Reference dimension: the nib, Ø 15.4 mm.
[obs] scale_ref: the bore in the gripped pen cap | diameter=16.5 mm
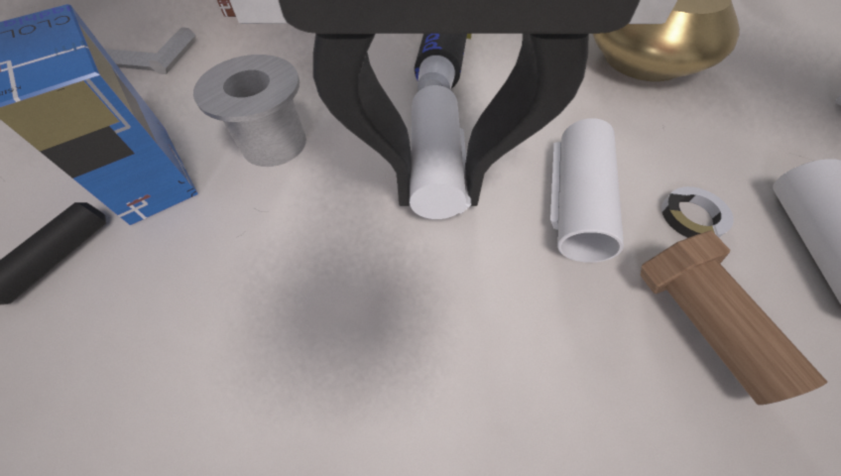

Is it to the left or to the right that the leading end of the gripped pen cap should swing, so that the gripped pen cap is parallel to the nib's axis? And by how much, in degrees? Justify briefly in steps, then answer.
Leading end at (434, 105)
50 mm back along its center line: (437, 202)
If it were straight, that would be at (414, 202)
The difference has a component of 23.1 px to the right
At about 3.03 px/mm, that's 23.1 / 3.03 = 7.6 mm
Its tail end leans asin(7.6 / 50) = 9° that way, so its leading end points to the left
Answer: right, 9°
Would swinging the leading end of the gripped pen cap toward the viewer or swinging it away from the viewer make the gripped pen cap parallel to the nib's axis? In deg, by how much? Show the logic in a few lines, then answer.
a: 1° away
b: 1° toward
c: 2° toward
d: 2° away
Leading end at (434, 105)
50 mm back along its center line: (437, 202)
If it were straight, that would be at (414, 202)
The difference has a component of 3.2 px toward the viewer
At about 1.86 px/mm, that's 3.2 / 1.86 = 1.7 mm
Its tail end leans asin(1.7 / 50) = 2° that way, so its leading end points away from the viewer
Answer: c
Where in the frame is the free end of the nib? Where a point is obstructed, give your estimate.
(431, 98)
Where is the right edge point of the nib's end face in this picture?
(436, 99)
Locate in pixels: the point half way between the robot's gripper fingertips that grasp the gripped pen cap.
(437, 193)
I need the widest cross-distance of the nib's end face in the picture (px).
11 px
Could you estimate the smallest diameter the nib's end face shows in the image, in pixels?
10 px
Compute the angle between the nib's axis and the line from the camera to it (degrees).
37°
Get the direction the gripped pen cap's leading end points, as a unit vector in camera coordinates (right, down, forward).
[0.00, -0.84, 0.54]
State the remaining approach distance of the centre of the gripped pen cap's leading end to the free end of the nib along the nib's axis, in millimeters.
3.3 mm
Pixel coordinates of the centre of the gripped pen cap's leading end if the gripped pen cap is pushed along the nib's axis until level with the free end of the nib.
(435, 100)
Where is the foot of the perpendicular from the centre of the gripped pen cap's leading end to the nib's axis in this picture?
(430, 103)
